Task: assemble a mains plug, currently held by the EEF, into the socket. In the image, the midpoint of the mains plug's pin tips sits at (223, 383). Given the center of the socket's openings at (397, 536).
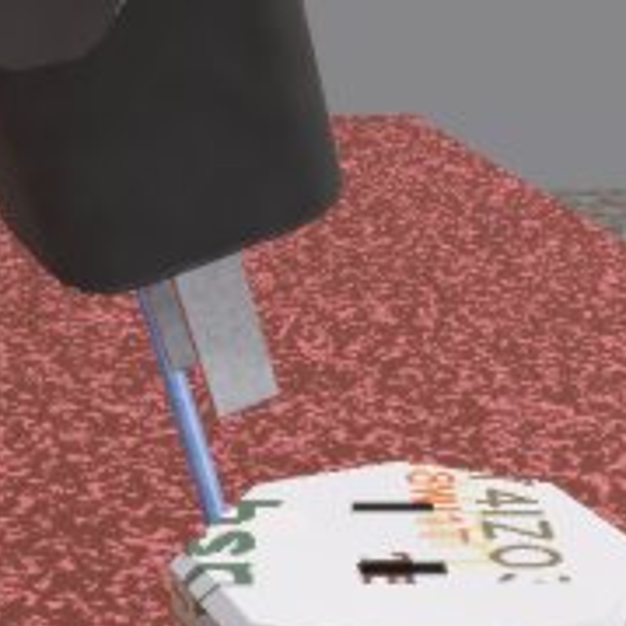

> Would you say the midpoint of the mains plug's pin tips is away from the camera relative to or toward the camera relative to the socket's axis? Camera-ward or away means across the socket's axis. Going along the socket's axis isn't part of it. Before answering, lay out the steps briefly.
Leading end at (223, 383), socket at (397, 536)
Gap along the axis ≈ 4.5 mm
Pushed straight in, it lands at (226, 428)
Its miss has a component of 108.1 px away from the camera
Scale that way ≈ 4.12 px/mm
Offset = 108.1 / 4.12 = 26.2 mm
Answer: away

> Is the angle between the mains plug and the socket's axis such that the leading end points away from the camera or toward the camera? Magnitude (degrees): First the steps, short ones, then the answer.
If it were straight, the mains plug would be seen about 72° from end-on
It's seen about 65° from end-on
Its rear end leans 72 - 65 = 7° toward the camera, so its leading end points away from the camera
Answer: 7° away

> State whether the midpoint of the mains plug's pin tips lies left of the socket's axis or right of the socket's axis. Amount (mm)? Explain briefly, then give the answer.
Leading end at (223, 383), socket at (397, 536)
Gap along the axis ≈ 4.5 mm
Pushed straight in, it lands at (226, 428)
Its miss has a component of 166.7 px left
Scale that way ≈ 10.79 px/mm
Offset = 166.7 / 10.79 = 15.4 mm
Answer: 15.4 mm left

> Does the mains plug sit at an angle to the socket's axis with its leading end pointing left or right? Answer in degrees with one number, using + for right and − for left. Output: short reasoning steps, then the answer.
Leading end at (223, 383)
20 mm back along its center line: (158, 174)
If it were straight, that would be at (209, 161)
The difference has a component of 49.9 px left
At about 11.4 px/mm, that's 49.9 / 11.4 = 4.4 mm
Its rear end leans asin(4.4 / 20) = 13° that way, so its leading end points right
Answer: +13

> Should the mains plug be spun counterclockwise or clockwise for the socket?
Clockwise

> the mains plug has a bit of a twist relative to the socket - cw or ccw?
ccw

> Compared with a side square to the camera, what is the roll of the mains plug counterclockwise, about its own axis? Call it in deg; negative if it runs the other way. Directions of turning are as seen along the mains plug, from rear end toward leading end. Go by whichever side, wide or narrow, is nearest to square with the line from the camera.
+14
